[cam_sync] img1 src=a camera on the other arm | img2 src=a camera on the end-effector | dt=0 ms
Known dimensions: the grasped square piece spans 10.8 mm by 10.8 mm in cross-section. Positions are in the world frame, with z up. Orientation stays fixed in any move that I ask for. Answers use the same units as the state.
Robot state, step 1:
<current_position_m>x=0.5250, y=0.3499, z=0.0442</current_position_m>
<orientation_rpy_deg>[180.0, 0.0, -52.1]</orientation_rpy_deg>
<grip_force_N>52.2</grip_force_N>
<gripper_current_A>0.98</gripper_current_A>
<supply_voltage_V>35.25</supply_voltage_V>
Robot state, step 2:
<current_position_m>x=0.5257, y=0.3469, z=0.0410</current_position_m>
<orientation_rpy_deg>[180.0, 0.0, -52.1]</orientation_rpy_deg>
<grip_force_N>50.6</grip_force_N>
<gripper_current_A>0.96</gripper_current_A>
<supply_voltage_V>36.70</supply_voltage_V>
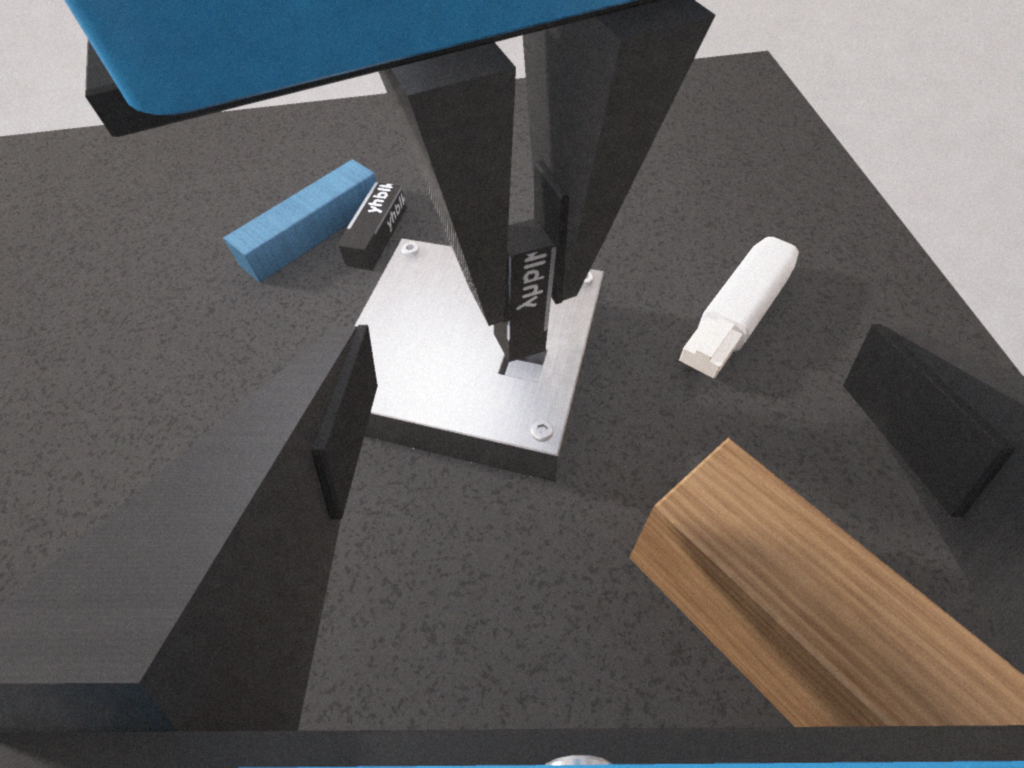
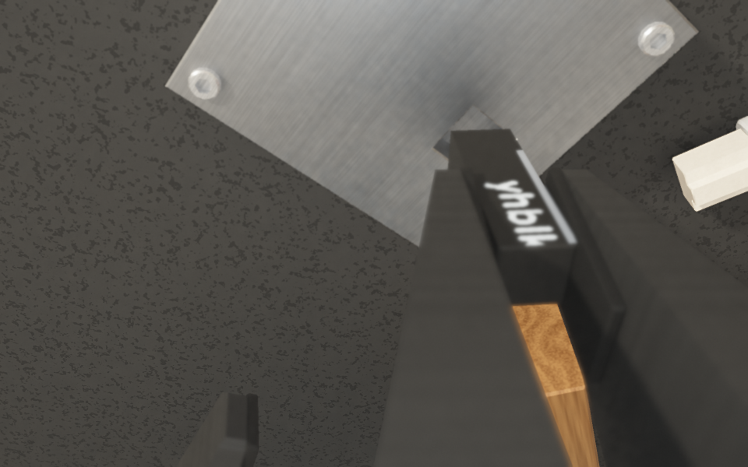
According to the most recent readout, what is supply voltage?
36.70 V
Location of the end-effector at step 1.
x=0.5250, y=0.3499, z=0.0442
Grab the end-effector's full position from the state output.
x=0.5257, y=0.3469, z=0.0410
